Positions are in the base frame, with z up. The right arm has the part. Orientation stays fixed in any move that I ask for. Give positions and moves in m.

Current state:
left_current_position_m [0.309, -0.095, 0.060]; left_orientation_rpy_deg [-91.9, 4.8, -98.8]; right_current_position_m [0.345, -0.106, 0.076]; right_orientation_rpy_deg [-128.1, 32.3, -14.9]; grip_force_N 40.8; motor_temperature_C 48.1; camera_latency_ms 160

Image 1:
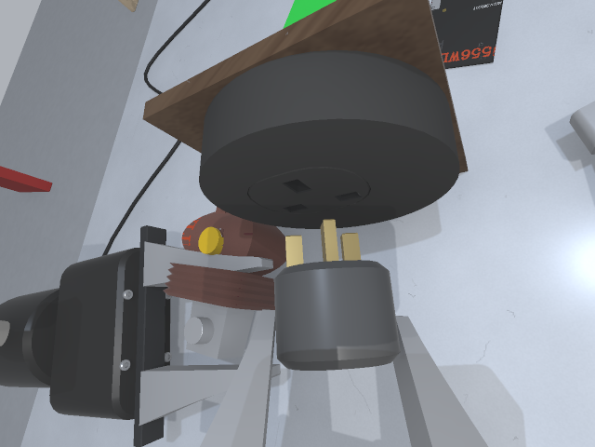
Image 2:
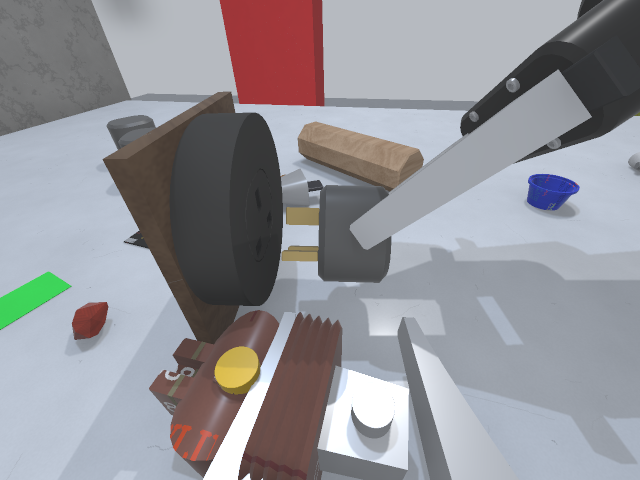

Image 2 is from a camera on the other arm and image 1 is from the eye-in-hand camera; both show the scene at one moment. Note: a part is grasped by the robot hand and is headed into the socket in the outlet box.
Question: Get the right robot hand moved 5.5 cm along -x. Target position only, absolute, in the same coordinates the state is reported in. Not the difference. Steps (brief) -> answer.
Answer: Now at [0.345, -0.106, 0.076]
Move by [-0.055, 0.000, 0.000]
x: 0.345 - 0.055 = 0.290
y: -0.106 + 0.000 = -0.106
z: 0.076 + 0.000 = 0.076
Answer: [0.290, -0.106, 0.076]
